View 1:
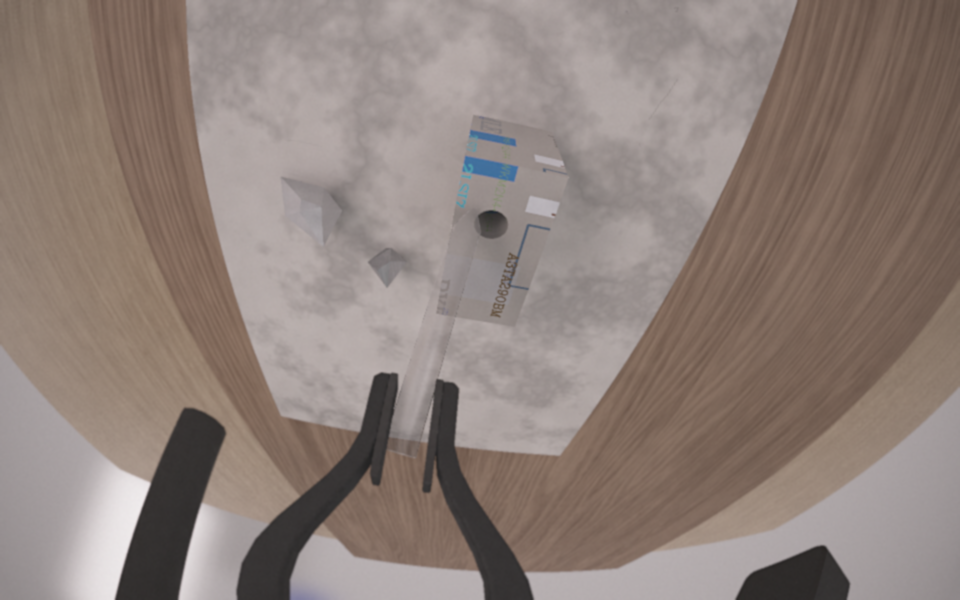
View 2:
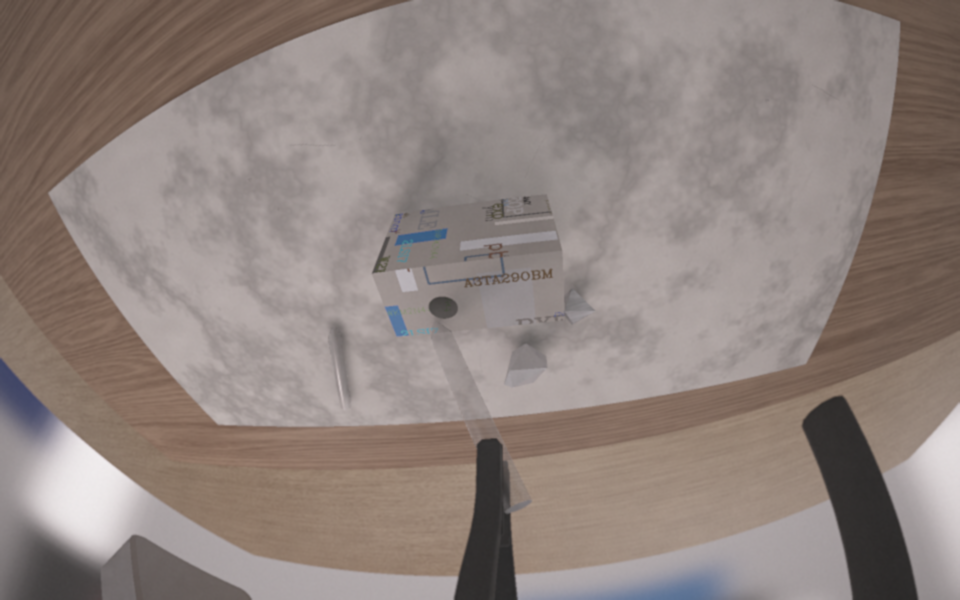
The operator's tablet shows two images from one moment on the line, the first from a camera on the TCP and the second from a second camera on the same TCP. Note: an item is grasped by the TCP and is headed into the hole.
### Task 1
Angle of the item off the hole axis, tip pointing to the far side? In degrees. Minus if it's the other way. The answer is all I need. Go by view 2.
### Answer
0
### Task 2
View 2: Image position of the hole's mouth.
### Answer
(443, 307)
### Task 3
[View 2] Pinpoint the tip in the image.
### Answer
(435, 323)
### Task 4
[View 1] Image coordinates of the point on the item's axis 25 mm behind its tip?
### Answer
(452, 275)
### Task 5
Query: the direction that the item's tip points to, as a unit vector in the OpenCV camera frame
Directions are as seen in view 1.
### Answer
[0.23, -0.87, 0.44]
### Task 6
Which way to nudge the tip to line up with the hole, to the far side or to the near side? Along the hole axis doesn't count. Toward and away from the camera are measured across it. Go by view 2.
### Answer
Near side
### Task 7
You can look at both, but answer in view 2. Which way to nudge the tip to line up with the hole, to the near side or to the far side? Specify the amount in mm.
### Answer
Near side, 7.9 mm
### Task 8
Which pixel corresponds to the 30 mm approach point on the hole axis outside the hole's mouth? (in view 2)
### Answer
(435, 368)
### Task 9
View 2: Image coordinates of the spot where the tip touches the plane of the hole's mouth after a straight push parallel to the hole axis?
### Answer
(435, 322)
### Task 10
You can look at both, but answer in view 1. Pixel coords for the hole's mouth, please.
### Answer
(491, 224)
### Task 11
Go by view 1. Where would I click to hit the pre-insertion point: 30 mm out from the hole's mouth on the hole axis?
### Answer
(489, 282)
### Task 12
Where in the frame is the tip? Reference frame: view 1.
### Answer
(473, 210)
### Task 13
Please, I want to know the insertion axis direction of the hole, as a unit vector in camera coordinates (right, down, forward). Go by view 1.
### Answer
[0.04, -0.68, 0.74]
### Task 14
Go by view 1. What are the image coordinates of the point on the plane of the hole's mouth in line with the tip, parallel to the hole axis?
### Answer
(473, 209)
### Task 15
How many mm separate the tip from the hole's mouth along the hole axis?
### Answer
0.6 mm
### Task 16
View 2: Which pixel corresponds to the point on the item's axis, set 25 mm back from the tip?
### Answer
(456, 372)
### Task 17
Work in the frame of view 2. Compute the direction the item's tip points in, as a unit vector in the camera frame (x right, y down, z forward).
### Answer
[-0.37, -0.65, 0.66]
